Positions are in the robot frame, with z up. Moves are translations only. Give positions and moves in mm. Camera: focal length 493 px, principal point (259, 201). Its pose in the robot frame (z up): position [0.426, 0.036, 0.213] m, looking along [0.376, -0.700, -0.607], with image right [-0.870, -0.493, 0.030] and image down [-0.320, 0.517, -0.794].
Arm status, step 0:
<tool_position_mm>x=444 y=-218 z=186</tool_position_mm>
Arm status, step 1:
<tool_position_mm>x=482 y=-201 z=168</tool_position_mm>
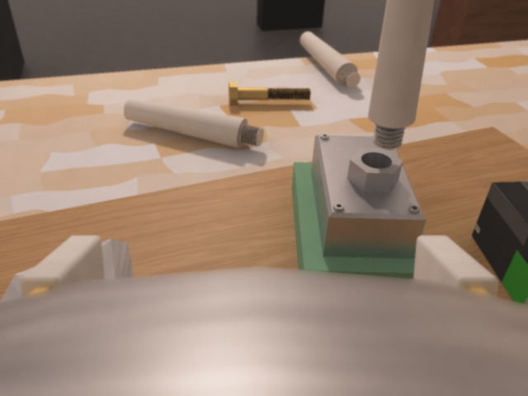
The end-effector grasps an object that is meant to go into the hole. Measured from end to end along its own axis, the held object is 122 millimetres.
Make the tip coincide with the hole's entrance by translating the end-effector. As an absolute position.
x=485 y=-197 z=158
